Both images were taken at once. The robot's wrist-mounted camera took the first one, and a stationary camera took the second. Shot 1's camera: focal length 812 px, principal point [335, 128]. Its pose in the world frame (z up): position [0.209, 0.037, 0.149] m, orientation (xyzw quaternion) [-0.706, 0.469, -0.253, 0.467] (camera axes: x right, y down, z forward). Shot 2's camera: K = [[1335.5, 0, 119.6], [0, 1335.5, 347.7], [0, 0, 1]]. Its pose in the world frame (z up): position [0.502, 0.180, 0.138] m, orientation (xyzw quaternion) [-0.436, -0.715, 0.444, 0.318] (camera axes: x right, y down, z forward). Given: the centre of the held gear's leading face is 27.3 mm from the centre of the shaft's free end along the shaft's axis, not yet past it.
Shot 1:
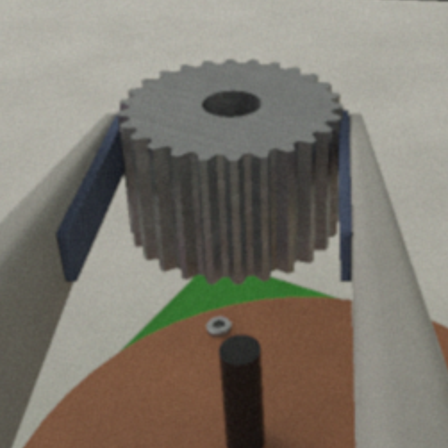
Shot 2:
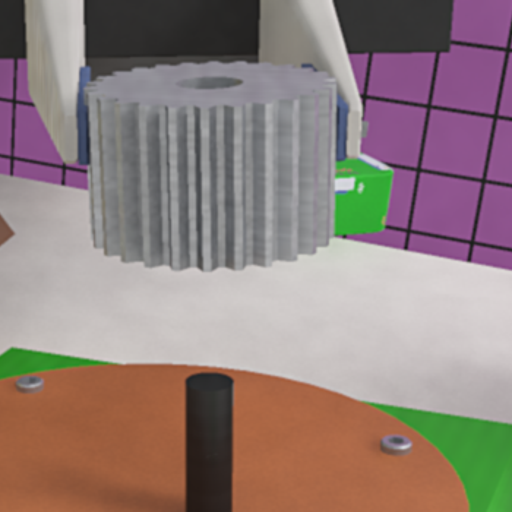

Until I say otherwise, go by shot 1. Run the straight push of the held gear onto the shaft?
Not yet. Move the held gear 0.8 mm left and 5.0 mm toward the camera. Then guide it straight on.
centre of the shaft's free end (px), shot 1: [239, 349]
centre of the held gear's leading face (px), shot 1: [236, 218]
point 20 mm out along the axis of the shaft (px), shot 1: [234, 267]
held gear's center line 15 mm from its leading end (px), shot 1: [233, 147]
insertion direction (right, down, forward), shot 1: [-0.01, 0.88, 0.48]
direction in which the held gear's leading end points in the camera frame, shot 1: [-0.03, 0.88, 0.48]
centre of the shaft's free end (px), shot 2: [209, 381]
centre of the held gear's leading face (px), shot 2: [211, 234]
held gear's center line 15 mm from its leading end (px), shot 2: [210, 139]
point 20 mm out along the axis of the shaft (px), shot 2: [209, 268]
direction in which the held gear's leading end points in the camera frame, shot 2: [0.04, 0.93, 0.37]
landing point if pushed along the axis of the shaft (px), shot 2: [211, 393]
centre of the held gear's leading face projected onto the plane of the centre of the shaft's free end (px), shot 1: [243, 331]
